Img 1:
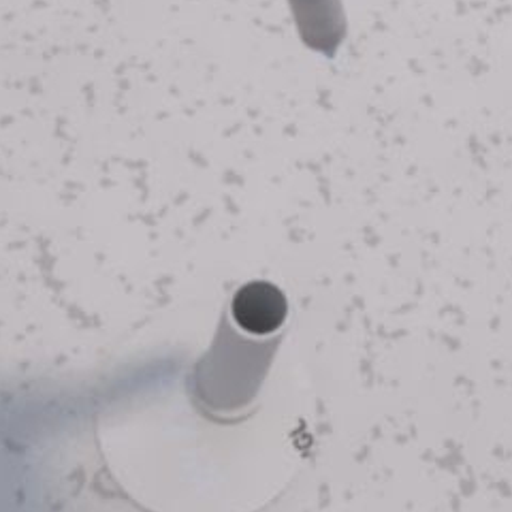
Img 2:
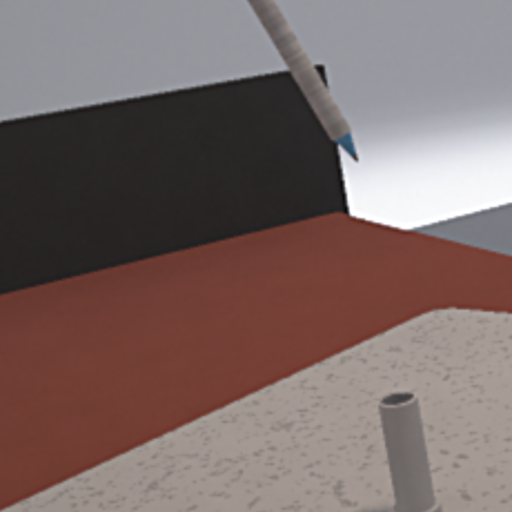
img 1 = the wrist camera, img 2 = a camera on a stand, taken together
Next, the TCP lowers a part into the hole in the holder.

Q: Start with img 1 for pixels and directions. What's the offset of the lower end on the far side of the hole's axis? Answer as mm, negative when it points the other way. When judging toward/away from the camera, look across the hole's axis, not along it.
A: +5.2
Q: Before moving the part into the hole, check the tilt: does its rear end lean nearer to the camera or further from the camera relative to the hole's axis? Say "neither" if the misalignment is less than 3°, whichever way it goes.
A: Nearer
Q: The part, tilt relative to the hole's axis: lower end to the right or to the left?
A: Right
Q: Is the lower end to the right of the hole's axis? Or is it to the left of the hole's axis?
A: Left
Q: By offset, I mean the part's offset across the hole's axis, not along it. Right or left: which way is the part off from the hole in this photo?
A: It's off to the left.
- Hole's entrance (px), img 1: (259, 306)
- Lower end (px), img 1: (331, 56)
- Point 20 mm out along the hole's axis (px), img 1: (275, 266)
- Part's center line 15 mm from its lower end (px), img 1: (320, 17)
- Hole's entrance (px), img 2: (397, 398)
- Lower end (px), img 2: (357, 161)
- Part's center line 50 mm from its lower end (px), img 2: (283, 38)
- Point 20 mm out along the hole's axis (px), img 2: (388, 346)
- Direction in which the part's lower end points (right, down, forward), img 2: [0.48, 0.84, 0.23]
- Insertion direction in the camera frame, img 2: [0.15, 0.97, 0.17]
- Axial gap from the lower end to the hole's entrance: 86.8 mm
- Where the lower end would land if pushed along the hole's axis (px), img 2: (397, 392)
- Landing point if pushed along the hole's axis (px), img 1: (249, 278)
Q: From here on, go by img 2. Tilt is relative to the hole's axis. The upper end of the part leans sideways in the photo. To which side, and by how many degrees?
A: Left, 21°
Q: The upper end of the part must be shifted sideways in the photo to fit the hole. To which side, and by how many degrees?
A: Right, 21°
